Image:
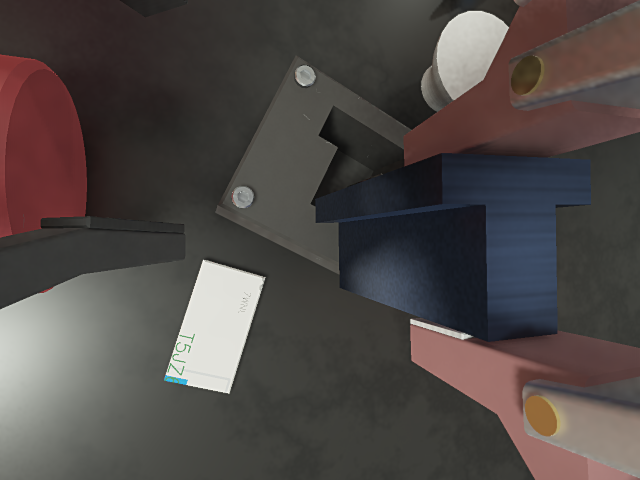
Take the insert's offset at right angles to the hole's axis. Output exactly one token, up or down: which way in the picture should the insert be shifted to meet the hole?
up
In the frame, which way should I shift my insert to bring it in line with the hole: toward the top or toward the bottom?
top
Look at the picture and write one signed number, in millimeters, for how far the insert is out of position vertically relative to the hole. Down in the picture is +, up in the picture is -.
+23.0 mm
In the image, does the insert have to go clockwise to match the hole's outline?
Yes.
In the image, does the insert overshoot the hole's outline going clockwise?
No.
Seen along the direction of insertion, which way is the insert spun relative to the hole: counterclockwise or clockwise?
It's spun counterclockwise.
